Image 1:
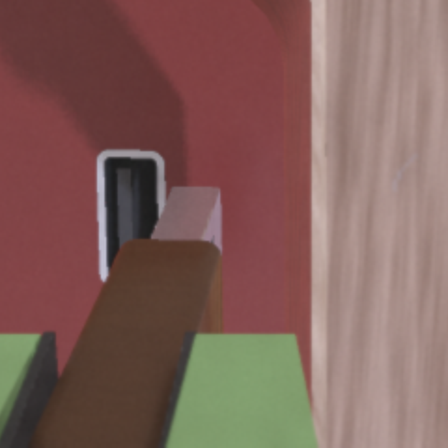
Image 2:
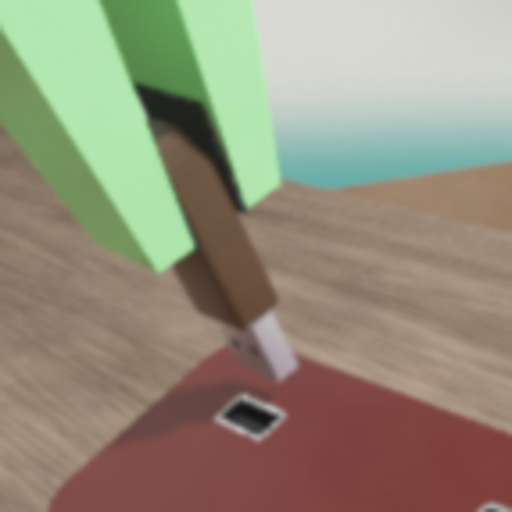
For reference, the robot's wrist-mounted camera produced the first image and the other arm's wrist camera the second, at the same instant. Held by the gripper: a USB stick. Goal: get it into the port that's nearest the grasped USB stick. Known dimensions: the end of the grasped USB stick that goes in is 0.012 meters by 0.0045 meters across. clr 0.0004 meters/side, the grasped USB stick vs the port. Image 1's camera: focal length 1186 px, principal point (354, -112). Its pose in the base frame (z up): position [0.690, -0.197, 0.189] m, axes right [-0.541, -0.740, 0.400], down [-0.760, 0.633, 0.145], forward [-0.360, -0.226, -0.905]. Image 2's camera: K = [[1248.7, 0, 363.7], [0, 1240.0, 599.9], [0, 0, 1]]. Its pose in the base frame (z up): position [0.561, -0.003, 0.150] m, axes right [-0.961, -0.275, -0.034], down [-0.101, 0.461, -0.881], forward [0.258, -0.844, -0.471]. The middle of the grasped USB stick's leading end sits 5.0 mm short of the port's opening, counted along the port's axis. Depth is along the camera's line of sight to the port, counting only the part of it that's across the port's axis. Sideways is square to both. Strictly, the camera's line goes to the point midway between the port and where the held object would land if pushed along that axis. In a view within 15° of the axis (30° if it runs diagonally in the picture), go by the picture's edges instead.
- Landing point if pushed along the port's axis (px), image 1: (208, 222)
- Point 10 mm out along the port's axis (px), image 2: (221, 371)
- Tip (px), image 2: (268, 365)
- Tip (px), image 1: (197, 245)
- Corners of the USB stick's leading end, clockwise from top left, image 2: (238, 364), (257, 348), (299, 366), (280, 383)
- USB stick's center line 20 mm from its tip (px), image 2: (216, 265)
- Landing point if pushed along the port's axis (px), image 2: (282, 388)
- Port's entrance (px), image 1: (132, 219)
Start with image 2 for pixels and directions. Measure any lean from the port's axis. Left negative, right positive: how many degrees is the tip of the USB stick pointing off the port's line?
-3°
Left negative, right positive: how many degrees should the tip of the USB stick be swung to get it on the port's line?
3°
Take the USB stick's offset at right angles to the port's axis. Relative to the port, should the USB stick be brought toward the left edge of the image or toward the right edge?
It should be brought toward the left edge.
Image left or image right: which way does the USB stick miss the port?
Image right
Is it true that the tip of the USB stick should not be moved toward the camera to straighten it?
No
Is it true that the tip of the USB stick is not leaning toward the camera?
Yes
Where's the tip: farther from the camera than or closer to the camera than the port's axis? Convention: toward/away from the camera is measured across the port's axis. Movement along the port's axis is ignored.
Farther
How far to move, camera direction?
2.6 mm toward the camera.
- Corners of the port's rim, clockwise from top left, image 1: (103, 156), (157, 157), (160, 281), (107, 279)
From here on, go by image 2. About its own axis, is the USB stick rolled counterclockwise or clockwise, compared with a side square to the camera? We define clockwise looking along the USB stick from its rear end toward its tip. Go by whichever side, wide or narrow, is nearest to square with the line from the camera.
Counterclockwise
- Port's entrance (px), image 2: (250, 417)
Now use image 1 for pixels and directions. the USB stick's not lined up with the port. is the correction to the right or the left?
to the left
